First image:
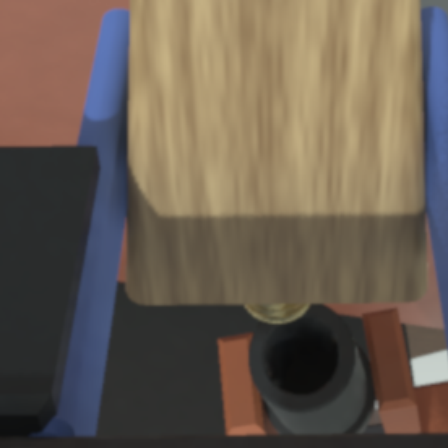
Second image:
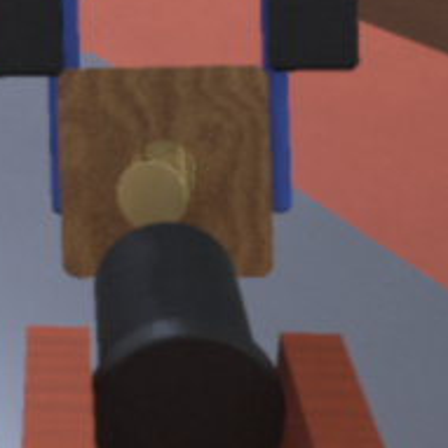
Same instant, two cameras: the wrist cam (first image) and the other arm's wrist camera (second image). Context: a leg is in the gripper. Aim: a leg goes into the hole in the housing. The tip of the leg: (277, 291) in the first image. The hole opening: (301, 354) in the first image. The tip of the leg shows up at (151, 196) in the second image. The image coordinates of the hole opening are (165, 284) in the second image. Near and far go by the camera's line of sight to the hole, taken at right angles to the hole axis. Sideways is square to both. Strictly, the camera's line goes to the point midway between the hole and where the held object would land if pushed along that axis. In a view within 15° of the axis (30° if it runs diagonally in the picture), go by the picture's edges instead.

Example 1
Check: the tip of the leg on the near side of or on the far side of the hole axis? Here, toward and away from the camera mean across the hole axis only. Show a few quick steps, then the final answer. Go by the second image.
The second image: tip at (151, 196), hole at (165, 284)
The first image: tip at (277, 291), hole at (301, 354)
Let g be the gap along the axis, d the offset away from the second image's camera, and s the offset to the right in the second image
s ≈ 0.0 mm
In the second image it looks 11.8 mm out along the axis: 0.51 g - 0.86 d = 11.8
In the first image it looks 8.3 mm out along the axis: 0.27 g + 0.82 d - 0.51 s = 8.3
Solving: g = 25.9 mm, d = 1.6 mm
Final answer: far side

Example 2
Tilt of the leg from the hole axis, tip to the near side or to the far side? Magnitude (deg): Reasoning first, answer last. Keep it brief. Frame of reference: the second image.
Tip at (151, 196)
50 mm back along its center line: (176, 147)
If it were straight, that would be at (131, 66)
The difference has a component of 81.4 px to the far side
At about 5.26 px/mm, that's 81.4 / 5.26 = 15.5 mm
Its back end leans asin(15.5 / 50) = 18° that way, so its tip points to the near side
Final answer: near side, 18 degrees

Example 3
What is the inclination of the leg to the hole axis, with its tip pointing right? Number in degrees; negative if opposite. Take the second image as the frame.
-7
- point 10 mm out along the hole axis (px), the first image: (292, 336)
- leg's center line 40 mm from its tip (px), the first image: (275, 71)
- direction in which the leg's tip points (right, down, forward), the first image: [0.00, 0.79, 0.62]
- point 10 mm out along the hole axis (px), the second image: (158, 242)
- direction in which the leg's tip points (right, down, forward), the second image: [-0.12, -0.01, -0.99]
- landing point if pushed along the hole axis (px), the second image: (167, 296)
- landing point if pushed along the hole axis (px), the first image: (302, 342)
